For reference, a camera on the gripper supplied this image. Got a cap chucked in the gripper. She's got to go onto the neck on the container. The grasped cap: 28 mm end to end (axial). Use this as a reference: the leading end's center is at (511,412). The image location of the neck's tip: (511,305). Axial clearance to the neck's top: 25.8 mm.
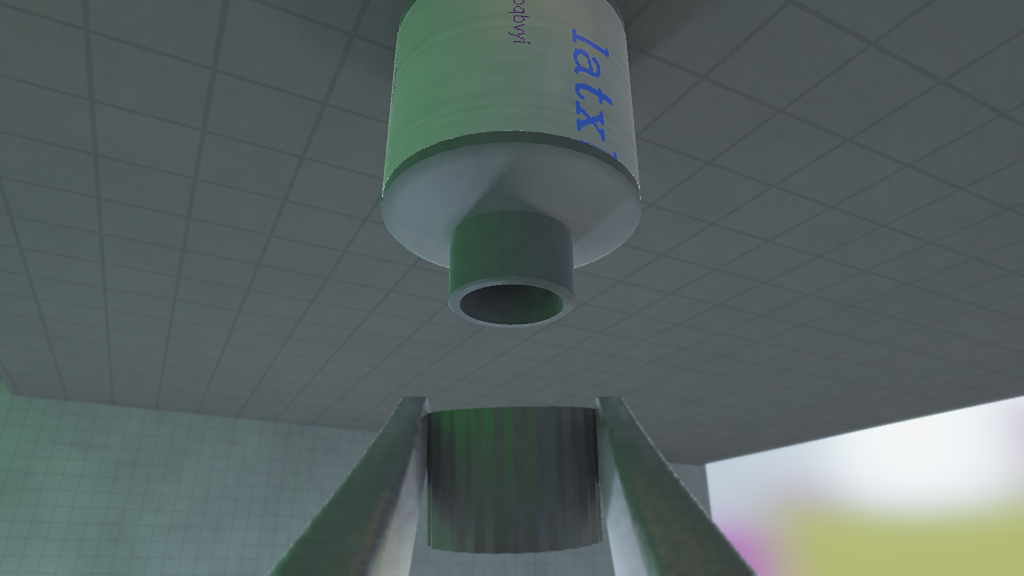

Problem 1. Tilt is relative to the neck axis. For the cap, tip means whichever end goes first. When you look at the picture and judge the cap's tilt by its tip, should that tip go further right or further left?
The tip should go further right.
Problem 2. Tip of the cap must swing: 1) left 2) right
2
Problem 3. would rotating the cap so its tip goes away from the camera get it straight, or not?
yes
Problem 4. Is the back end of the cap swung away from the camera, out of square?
Yes
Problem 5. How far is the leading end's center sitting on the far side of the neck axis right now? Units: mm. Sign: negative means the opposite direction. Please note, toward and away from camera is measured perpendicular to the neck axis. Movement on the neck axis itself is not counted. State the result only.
1.5
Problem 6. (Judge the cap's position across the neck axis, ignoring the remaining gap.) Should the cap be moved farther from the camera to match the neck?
No
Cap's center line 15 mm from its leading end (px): (513,480)
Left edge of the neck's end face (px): (450,305)
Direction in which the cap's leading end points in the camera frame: [-0.03, -0.97, 0.24]
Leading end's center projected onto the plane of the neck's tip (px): (511,308)
